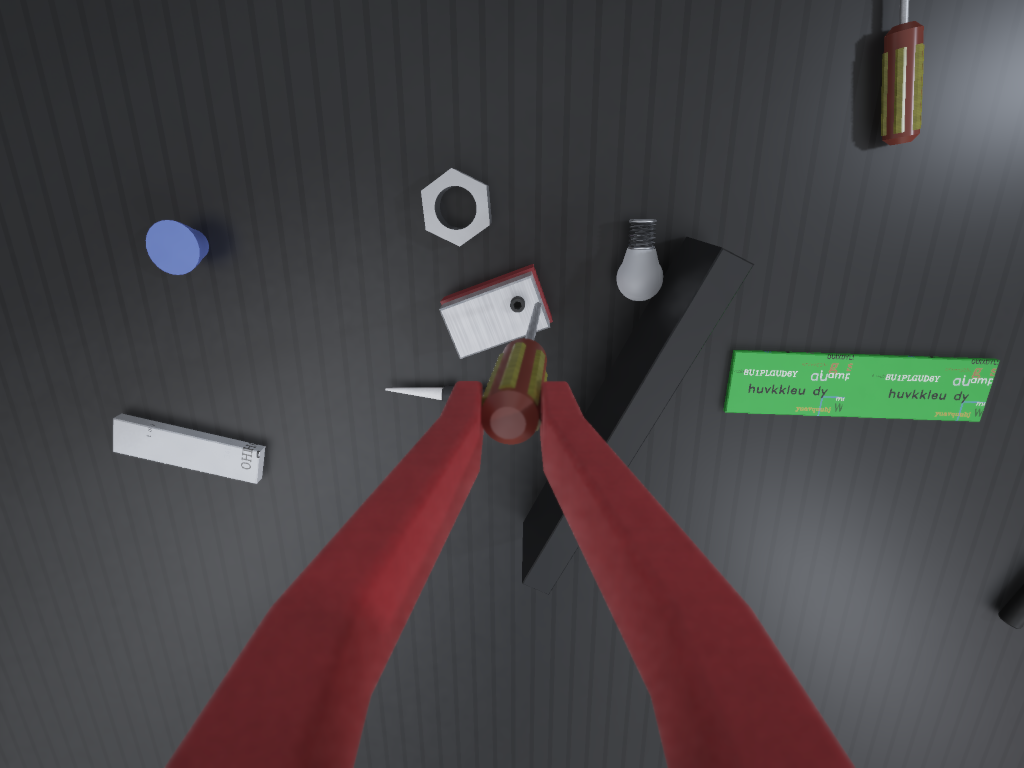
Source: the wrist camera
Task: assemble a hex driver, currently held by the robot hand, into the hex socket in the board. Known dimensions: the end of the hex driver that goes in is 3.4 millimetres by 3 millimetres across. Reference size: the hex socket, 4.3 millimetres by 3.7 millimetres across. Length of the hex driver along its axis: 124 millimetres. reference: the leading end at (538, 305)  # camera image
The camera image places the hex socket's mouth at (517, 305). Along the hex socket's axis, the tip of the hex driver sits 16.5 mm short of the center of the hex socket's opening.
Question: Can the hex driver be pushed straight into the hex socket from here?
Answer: Not yet. Swing the hex driver's back end 4° to the right, pivoting on its leading end. Turn it 21° anticlockwise, as seen from its back end. Move the hex driver 9.7 mm to the left and 3.5 mm toward the bottom of the picture. Then slide it straight in.
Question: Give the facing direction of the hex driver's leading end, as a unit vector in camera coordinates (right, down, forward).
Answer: [0.10, -0.35, 0.93]
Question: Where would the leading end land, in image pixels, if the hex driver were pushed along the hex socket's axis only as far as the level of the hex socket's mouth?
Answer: (537, 298)
